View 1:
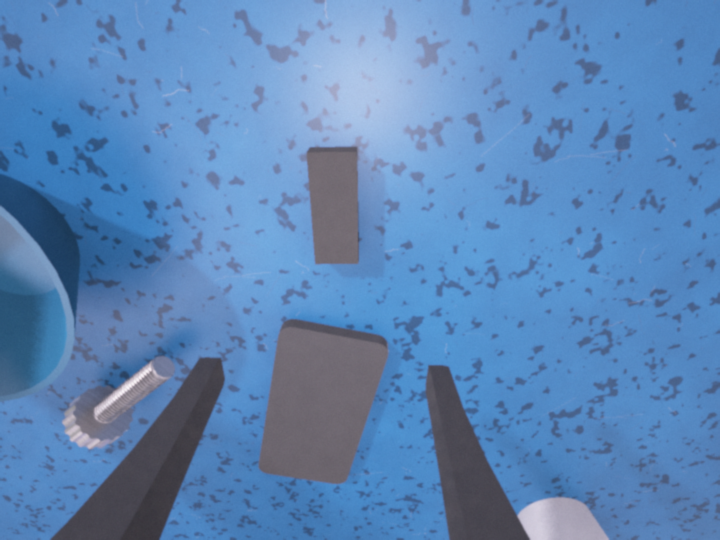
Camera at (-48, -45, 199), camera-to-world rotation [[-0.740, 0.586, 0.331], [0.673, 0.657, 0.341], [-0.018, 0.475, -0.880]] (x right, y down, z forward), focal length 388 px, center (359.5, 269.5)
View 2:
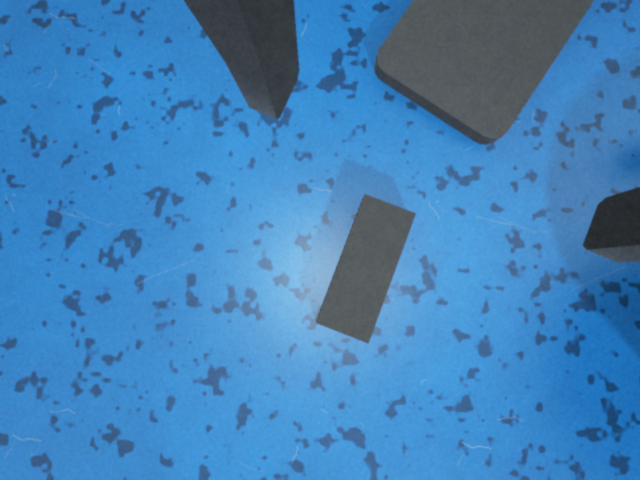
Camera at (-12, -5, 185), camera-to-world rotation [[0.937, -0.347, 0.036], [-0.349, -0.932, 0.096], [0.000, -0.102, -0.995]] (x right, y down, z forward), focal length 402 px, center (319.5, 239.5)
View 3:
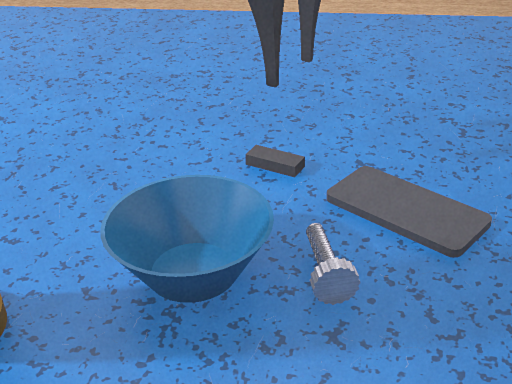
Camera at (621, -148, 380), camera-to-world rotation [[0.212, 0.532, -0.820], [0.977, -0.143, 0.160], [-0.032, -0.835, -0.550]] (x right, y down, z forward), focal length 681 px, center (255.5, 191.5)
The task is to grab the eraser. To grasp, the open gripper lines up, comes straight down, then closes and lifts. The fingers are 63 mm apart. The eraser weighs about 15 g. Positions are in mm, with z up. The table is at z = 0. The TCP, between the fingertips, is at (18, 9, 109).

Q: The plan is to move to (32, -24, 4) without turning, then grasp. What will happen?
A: A finger hits the eraser on the way in.

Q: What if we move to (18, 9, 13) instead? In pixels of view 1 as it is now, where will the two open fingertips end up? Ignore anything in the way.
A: (283, 241) and (402, 245)

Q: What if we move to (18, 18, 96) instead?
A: (255, 356) and (437, 362)
